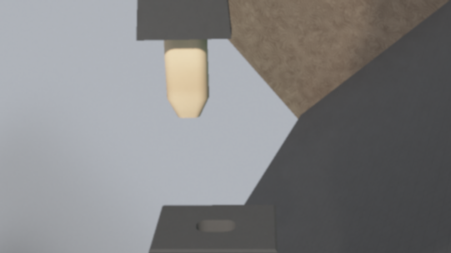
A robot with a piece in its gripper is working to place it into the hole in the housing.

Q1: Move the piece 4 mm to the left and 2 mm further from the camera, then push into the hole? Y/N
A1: No. That move goes the wrong way. Shift the piece 4 mm to the right and 2 mm further from the camera. Then slide it straight in.
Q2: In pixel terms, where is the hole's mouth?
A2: (216, 225)
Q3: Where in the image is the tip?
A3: (189, 115)
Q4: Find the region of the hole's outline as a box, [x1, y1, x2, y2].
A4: [196, 219, 235, 231]
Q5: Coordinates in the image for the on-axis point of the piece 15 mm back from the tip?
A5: (184, 16)
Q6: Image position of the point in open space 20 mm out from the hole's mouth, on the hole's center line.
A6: (212, 110)
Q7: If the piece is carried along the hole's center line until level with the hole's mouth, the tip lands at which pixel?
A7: (194, 230)
